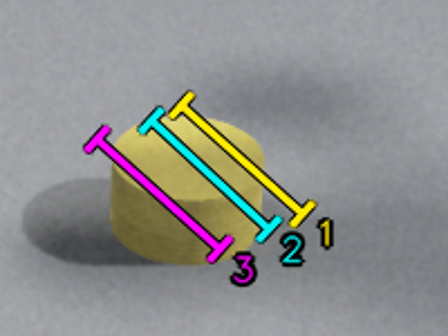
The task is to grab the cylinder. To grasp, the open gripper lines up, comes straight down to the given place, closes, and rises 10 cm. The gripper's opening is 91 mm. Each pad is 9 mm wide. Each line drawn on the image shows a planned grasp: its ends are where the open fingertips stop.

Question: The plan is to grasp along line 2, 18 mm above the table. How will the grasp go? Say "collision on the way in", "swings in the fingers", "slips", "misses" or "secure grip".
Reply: secure grip
